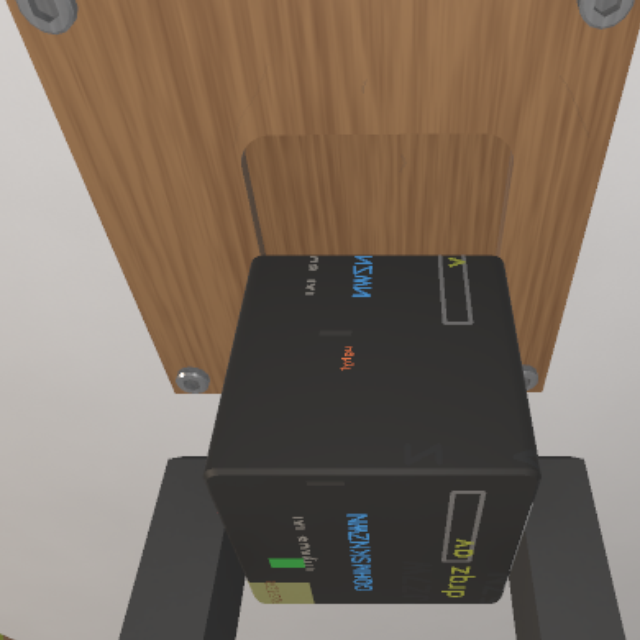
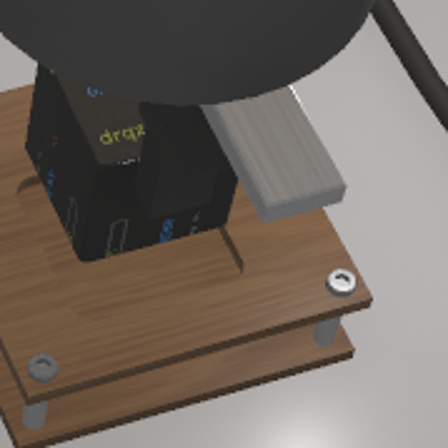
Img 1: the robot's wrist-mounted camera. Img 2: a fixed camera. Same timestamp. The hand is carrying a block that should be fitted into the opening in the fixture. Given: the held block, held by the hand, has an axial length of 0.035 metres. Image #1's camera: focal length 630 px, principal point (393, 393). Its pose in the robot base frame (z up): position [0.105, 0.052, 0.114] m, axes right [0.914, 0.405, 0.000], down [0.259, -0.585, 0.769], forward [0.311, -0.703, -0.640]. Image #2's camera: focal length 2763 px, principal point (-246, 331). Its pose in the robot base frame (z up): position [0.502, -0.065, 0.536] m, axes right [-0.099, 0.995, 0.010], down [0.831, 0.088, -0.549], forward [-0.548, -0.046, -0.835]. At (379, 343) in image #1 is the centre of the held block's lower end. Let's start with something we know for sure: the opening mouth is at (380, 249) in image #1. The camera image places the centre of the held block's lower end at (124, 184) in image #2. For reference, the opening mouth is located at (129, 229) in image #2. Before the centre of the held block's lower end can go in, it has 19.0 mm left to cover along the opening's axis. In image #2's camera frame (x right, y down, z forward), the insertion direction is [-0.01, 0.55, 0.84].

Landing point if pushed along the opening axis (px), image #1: (381, 266)
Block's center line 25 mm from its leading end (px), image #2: (139, 115)

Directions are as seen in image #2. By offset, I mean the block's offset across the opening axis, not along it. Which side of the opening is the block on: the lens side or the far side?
the lens side

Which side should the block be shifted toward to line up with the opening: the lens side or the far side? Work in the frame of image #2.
the far side
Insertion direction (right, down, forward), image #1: [0.00, -0.77, 0.64]
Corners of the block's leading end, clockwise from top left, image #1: (253, 256), (501, 256), (476, 409), (286, 409)
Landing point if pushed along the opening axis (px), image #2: (114, 233)

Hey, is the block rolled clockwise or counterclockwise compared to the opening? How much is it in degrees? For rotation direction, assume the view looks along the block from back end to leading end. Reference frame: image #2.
Clockwise, 1°

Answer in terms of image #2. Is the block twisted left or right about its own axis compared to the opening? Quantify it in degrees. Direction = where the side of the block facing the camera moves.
Left, 1°
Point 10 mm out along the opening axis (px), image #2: (134, 203)
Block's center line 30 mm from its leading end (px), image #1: (376, 511)
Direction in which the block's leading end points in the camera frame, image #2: [-0.01, 0.55, 0.84]

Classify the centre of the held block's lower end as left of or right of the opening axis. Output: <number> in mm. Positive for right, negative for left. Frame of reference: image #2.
-3.0

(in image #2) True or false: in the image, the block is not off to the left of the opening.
False
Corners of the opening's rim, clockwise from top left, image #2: (9, 182), (177, 137), (251, 277), (79, 325)

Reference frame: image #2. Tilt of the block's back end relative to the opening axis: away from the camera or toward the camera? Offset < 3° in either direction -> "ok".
ok
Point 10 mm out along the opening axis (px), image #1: (379, 288)

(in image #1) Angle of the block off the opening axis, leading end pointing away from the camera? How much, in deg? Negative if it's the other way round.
0
